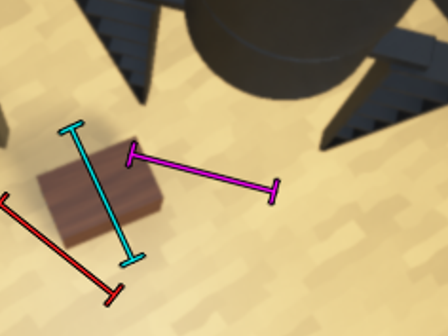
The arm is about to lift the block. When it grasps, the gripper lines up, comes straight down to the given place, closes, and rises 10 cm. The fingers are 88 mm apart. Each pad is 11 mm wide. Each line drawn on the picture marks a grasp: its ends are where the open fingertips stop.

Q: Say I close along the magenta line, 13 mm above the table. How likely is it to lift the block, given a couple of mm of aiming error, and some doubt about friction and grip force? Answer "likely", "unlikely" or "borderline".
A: unlikely
